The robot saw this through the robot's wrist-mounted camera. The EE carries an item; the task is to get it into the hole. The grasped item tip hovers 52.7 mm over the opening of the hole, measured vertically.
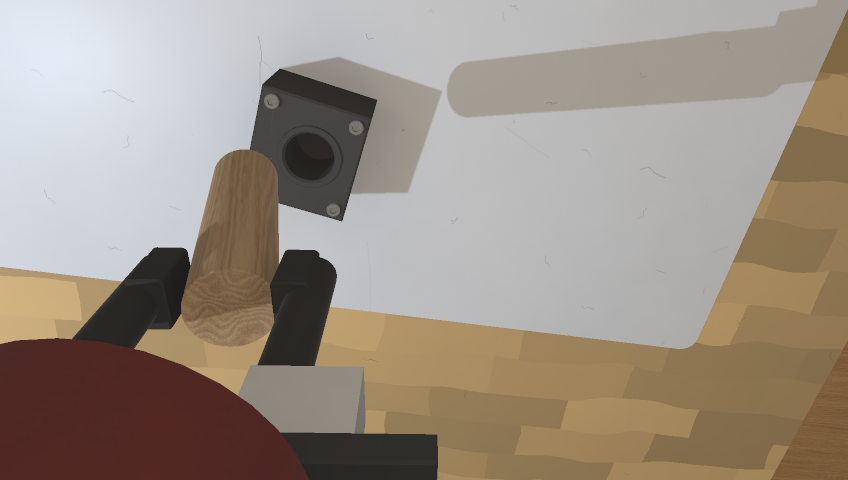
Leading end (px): (246, 178)
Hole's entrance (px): (309, 158)
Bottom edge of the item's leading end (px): (250, 206)
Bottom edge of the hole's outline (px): (311, 181)
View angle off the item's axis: 22°
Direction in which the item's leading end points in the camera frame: [-0.23, -0.46, 0.86]
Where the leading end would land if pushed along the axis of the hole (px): (278, 134)
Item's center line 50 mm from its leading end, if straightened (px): (197, 244)
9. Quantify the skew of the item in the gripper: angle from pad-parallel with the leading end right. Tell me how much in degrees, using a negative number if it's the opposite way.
-13
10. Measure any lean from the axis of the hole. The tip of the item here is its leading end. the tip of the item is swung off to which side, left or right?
left
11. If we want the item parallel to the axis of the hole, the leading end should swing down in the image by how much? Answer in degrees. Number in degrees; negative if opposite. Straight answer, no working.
1
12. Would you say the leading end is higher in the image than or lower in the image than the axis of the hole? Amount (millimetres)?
Higher, 11 mm
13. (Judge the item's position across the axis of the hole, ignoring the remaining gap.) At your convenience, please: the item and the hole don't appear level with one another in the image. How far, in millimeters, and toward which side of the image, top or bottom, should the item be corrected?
Toward the bottom, 11 mm
